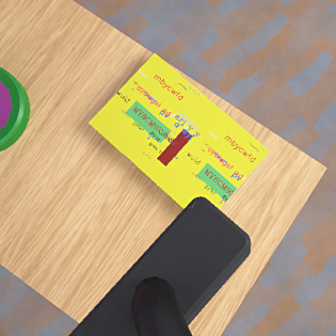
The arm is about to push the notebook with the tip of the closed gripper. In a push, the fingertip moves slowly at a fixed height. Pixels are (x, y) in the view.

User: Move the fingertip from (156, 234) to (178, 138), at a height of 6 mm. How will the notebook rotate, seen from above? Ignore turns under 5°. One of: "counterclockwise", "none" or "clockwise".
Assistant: none

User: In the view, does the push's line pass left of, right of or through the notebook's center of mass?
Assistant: Through it

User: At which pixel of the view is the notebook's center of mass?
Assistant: (178, 138)

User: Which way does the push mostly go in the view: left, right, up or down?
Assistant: up
